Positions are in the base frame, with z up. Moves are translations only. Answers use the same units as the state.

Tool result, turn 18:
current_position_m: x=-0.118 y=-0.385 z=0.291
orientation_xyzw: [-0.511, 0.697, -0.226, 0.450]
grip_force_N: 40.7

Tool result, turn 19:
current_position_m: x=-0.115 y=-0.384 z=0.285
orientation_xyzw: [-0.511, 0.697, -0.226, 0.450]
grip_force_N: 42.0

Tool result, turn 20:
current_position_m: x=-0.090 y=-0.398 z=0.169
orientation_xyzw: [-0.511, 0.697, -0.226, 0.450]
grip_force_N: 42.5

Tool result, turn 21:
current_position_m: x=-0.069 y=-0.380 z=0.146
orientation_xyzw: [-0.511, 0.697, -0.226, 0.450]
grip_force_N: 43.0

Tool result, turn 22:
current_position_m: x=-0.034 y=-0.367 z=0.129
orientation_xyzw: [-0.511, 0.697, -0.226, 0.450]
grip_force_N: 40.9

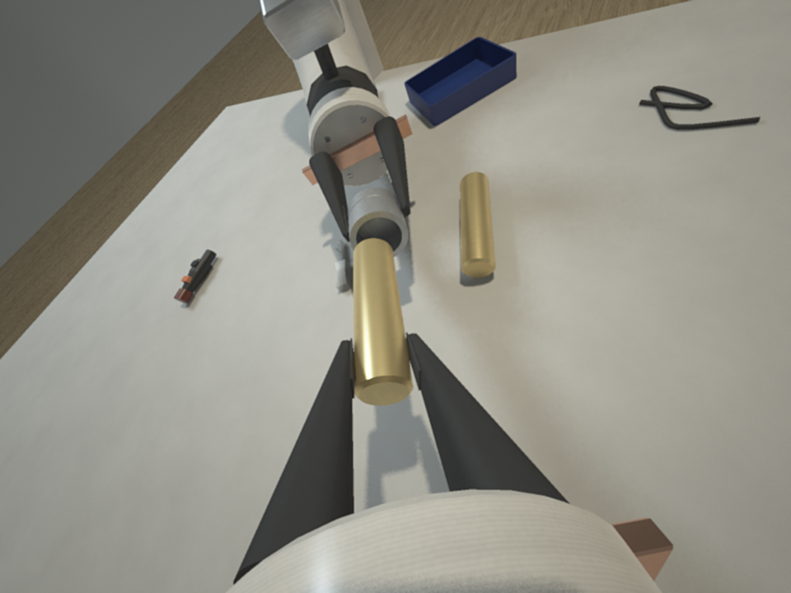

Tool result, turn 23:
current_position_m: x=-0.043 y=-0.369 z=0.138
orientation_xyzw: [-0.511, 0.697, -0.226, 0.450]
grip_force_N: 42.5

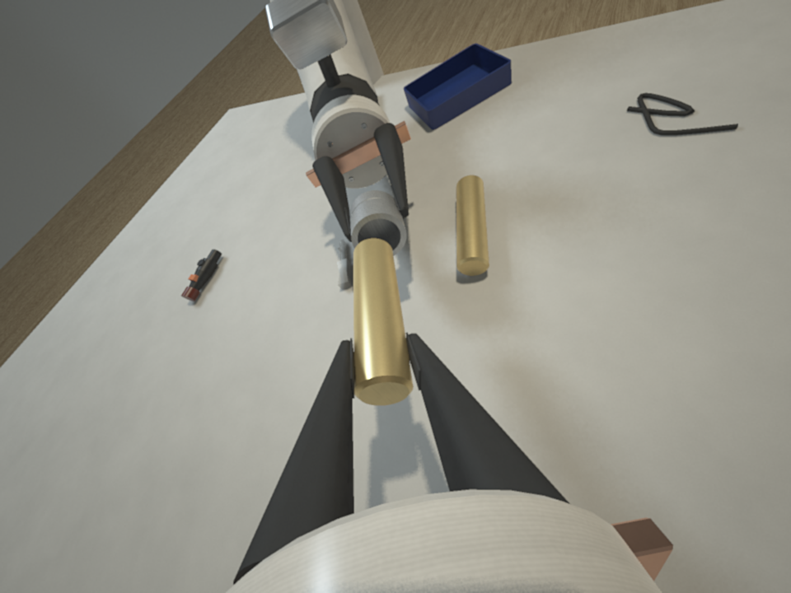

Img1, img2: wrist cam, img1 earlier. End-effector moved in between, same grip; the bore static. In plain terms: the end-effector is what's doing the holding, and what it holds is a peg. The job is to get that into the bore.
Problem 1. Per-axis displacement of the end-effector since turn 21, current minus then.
x=0.026 y=0.011 z=-0.008
